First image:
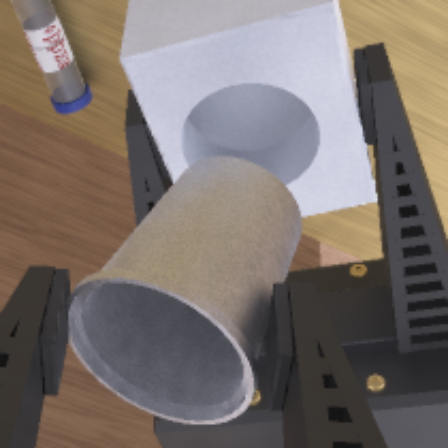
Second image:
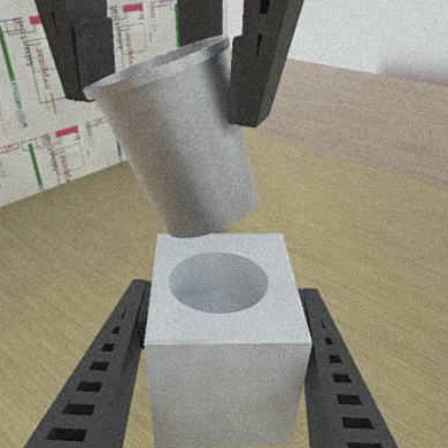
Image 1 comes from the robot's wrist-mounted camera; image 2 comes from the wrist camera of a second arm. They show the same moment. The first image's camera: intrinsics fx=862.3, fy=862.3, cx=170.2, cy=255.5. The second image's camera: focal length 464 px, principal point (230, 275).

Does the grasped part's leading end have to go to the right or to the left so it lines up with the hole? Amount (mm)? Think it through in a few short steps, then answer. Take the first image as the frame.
Leading end at (237, 211), hole at (250, 141)
Gap along the axis ≈ 21.8 mm
Pushed straight in, it lands at (236, 141)
Its miss has a component of 13.0 px to the left
Scale that way ≈ 4.79 px/mm
Offset = 13.0 / 4.79 = 2.7 mm
So: Right, 2.7 mm
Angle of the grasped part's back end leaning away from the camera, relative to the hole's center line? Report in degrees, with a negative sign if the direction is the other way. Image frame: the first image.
-2
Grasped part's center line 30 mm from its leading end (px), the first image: (175, 320)
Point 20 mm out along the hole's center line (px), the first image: (251, 205)
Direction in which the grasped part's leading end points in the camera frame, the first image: [0.40, -0.65, 0.64]
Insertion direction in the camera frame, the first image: [0.05, -0.71, 0.70]
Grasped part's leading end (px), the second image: (211, 212)
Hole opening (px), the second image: (218, 280)
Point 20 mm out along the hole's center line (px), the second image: (220, 220)
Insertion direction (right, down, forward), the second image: [-0.04, 0.80, 0.60]
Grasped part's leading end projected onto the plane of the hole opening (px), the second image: (209, 278)
